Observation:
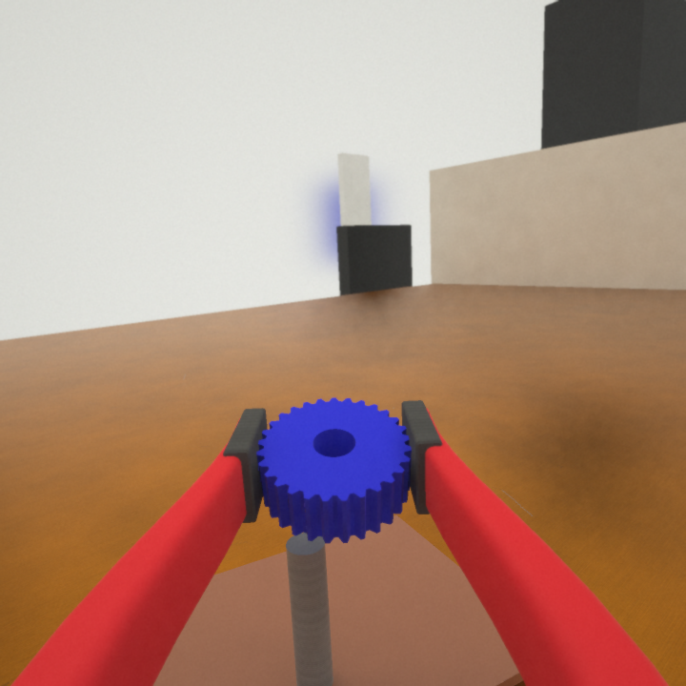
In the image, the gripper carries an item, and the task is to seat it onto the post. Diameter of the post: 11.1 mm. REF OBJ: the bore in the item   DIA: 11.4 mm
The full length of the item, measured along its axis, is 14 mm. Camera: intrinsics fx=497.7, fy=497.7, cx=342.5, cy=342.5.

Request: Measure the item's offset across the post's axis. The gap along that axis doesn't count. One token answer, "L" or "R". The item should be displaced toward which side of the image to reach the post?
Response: L

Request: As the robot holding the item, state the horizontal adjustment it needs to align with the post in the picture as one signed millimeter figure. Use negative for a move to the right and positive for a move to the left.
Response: +9.6 mm

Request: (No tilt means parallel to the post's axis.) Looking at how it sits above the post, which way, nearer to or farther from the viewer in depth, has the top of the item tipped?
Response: Toward the viewer
